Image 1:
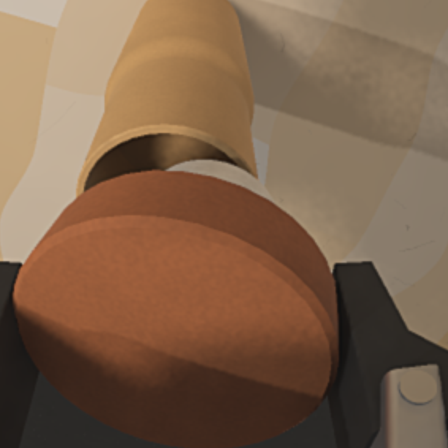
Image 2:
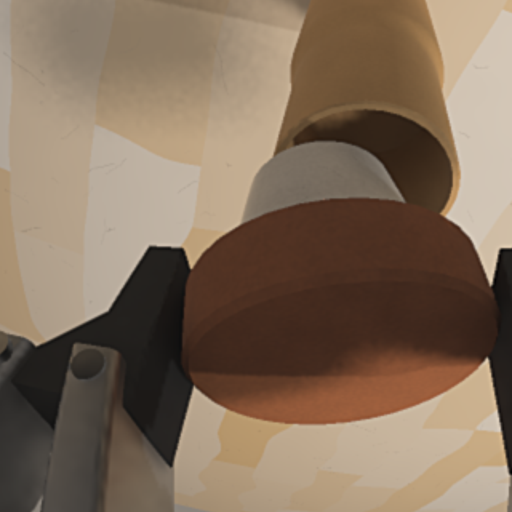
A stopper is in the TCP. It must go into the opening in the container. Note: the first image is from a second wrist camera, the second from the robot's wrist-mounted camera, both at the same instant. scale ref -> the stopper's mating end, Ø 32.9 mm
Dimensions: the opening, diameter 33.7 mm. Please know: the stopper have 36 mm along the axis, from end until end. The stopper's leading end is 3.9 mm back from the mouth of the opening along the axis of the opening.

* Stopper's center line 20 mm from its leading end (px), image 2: (333, 284)
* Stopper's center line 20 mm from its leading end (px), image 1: (188, 290)
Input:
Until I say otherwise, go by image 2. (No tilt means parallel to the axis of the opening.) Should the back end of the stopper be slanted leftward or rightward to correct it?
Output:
It should be slanted leftward.
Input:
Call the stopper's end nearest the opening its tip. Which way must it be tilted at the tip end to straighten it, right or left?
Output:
right
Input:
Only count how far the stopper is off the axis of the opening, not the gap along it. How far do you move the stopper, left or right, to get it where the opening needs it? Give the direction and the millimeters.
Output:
8.3 mm right
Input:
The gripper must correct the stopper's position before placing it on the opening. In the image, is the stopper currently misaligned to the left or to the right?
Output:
To the left
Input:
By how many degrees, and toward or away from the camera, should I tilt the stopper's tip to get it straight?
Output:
4 degrees, away from the camera.
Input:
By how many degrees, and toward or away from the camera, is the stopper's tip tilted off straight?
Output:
4 degrees, toward the camera.
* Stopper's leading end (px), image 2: (320, 196)
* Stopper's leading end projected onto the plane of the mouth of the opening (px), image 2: (322, 183)
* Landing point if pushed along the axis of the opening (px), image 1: (209, 210)
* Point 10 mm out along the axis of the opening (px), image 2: (364, 220)
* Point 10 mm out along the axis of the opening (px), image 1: (163, 241)
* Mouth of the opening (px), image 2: (365, 185)
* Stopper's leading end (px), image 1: (209, 222)
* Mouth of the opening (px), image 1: (167, 208)
